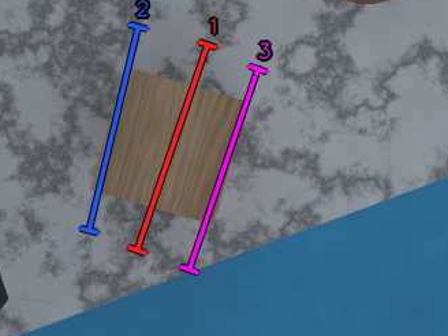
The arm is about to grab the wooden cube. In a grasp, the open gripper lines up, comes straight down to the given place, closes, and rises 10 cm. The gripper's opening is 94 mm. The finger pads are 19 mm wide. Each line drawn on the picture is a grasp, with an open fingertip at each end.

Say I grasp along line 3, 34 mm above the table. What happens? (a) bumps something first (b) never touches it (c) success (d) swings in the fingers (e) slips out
c
